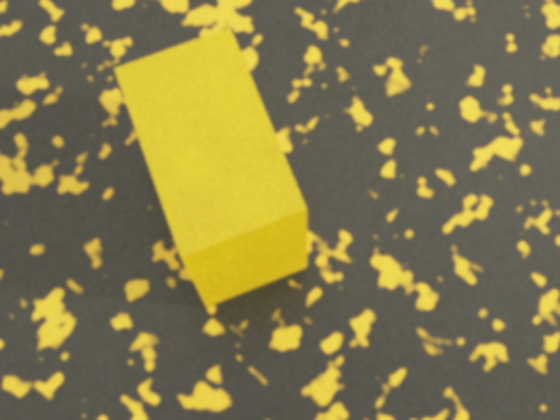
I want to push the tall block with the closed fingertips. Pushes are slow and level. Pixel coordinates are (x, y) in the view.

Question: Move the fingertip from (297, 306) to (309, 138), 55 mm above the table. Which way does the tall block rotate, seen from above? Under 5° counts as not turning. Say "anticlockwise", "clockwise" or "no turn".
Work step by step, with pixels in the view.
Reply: In the view, it goes mostly up.
The center of mass is at (217, 174). Projected to the push's height, it's at (209, 145).
The push's line passes right of the center of mass.
Pushing up, right of the center of mass, turns it counterclockwise.
Answer: anticlockwise
